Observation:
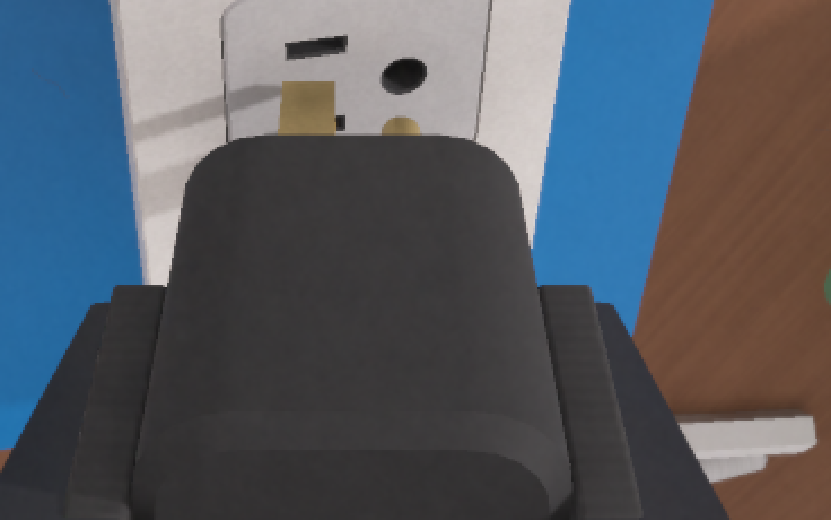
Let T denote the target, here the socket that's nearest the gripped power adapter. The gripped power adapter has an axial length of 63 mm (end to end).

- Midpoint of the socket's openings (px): (357, 82)
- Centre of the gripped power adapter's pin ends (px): (352, 130)
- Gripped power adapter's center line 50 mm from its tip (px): (352, 432)
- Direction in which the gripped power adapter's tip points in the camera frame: [0.00, -0.51, 0.86]
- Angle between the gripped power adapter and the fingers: 0.0 degrees
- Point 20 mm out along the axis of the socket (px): (398, 198)
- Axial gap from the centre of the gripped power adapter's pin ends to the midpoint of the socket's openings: 4.2 mm
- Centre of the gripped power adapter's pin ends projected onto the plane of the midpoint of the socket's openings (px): (344, 107)
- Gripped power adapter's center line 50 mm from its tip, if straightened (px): (471, 484)
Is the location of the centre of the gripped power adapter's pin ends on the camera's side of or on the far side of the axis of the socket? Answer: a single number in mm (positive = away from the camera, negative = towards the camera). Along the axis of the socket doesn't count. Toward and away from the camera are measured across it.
3.3
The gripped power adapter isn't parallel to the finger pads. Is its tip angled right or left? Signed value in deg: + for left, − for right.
0.0
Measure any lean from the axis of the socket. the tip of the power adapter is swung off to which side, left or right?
right
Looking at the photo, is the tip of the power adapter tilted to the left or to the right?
To the right.
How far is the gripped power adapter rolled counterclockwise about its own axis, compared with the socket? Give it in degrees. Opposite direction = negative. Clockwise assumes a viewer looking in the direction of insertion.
0.0
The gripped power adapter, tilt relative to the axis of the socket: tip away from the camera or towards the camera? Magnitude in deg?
Away, 13.6 degrees
